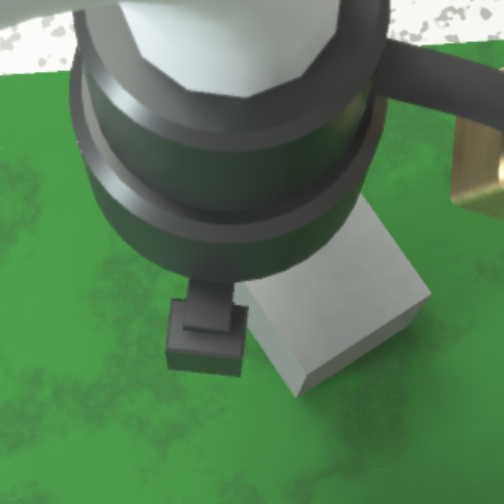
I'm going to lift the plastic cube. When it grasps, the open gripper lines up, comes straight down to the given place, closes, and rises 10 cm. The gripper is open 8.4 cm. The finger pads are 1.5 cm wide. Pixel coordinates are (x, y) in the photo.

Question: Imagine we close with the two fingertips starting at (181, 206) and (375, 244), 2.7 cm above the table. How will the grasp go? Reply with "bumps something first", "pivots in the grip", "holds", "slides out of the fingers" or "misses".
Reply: bumps something first
